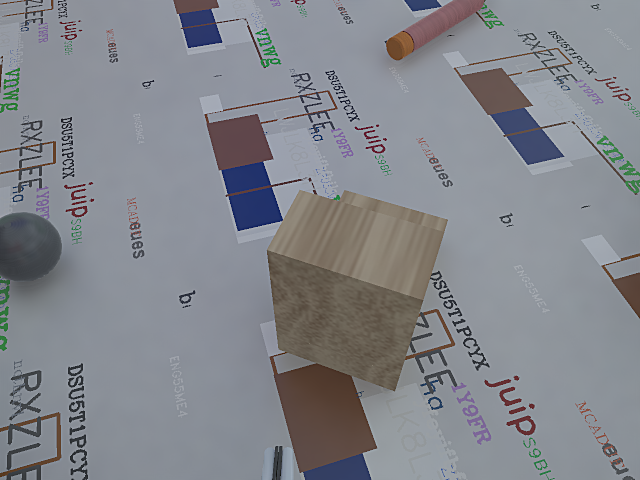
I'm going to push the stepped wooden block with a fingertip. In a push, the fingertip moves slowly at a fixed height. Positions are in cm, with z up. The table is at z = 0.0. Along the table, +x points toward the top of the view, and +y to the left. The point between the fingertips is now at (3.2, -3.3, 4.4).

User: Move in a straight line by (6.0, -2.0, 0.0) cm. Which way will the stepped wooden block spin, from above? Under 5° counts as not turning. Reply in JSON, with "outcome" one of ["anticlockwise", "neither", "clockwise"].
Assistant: {"outcome": "neither"}

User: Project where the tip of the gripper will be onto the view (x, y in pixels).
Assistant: (340, 299)

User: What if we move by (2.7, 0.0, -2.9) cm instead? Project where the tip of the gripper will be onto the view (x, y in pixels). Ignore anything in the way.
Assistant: (286, 412)
